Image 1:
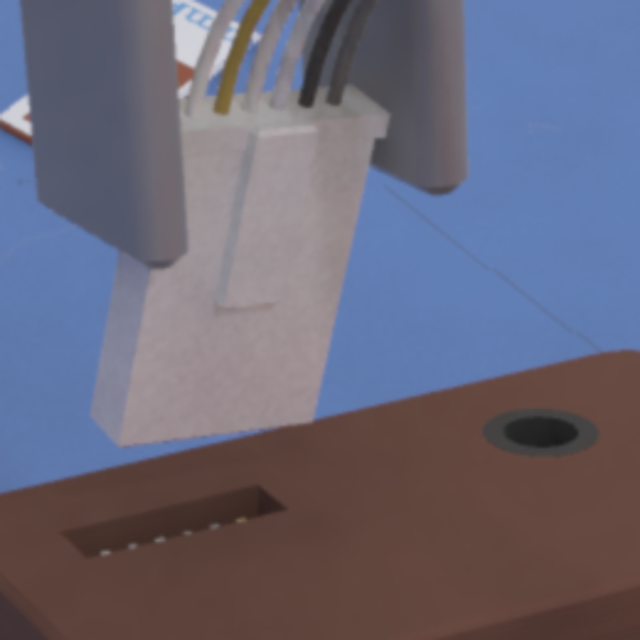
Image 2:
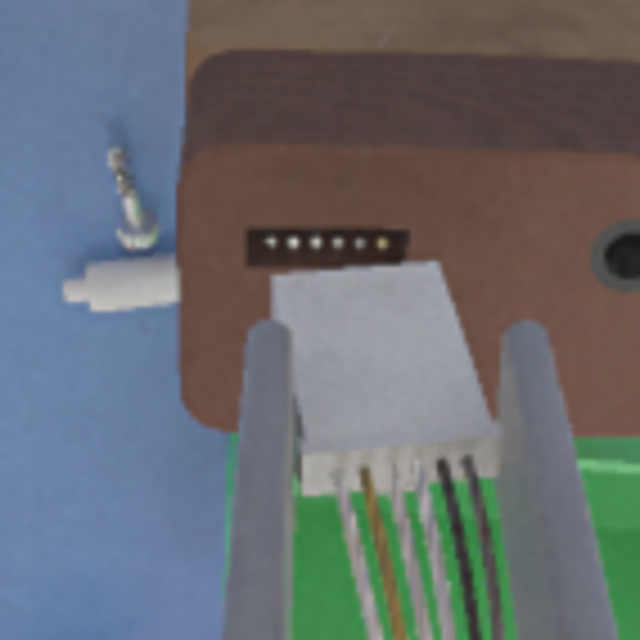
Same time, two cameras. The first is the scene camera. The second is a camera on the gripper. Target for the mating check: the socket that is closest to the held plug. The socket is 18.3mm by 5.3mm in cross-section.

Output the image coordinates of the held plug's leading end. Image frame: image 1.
(201, 422)

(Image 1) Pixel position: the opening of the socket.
(174, 520)

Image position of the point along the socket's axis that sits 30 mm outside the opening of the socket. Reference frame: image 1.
(167, 178)

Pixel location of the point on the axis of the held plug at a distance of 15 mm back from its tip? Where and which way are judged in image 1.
(233, 258)

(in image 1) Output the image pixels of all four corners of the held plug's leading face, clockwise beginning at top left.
(89, 418), (281, 395), (311, 425), (117, 450)

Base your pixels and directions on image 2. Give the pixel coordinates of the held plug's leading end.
(354, 285)

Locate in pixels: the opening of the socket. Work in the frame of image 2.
(327, 248)

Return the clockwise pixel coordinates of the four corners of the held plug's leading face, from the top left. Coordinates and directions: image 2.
(271, 273), (437, 260), (434, 296), (271, 310)

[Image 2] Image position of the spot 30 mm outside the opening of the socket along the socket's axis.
(336, 396)

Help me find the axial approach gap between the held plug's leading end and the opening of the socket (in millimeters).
8.4

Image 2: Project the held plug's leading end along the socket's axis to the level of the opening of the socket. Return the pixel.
(351, 248)

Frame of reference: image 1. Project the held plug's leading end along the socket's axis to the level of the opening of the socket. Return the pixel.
(202, 513)

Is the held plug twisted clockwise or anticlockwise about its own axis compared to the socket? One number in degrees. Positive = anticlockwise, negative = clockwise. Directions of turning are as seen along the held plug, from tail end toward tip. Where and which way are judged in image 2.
2

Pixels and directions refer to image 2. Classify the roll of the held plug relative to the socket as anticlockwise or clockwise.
anticlockwise

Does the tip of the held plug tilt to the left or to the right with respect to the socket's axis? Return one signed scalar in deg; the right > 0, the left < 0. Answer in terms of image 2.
-6

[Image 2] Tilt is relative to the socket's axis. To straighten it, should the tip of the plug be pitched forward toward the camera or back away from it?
The tip should be pitched back away from the camera.

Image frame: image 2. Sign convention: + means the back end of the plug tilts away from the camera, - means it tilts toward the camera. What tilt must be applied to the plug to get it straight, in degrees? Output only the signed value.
-9

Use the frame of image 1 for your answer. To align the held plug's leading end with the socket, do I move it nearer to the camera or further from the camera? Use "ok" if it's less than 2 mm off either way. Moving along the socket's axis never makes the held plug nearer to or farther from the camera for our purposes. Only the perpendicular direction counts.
ok
